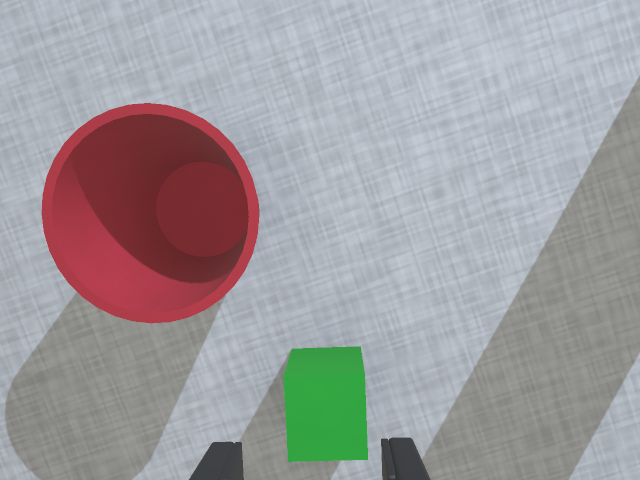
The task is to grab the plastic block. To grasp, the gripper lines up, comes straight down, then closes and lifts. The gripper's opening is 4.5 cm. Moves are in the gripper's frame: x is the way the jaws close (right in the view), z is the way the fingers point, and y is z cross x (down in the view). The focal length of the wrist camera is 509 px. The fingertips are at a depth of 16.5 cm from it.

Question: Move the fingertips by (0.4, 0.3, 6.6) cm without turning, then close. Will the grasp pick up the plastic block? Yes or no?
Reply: Yes

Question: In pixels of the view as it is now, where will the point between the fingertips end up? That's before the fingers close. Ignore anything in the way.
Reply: (328, 396)

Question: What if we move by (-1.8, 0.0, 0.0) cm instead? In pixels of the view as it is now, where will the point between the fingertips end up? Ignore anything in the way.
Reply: (256, 468)

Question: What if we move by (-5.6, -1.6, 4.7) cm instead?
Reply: (183, 372)
